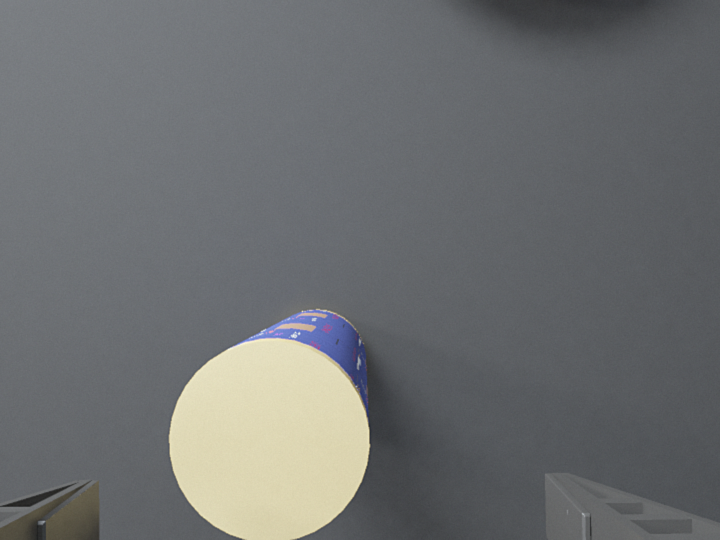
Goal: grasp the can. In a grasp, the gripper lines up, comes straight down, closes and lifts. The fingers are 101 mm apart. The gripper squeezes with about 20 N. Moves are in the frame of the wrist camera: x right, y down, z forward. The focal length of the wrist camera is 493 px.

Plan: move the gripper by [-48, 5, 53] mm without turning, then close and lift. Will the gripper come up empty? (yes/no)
yes

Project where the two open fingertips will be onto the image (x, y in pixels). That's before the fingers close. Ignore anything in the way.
[41, 449] and [342, 444]

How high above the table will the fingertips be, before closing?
99 mm

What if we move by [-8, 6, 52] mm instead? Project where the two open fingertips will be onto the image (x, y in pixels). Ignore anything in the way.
[158, 454] and [461, 449]

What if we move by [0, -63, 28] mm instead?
[151, 242] and [508, 236]
